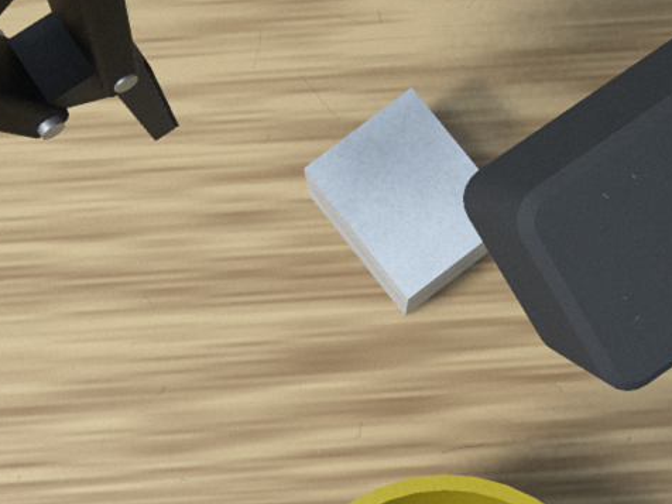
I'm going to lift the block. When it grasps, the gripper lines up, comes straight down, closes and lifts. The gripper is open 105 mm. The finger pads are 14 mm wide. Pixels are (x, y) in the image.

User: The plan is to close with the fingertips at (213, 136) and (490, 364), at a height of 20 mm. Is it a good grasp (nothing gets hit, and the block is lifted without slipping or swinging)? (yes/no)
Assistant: no
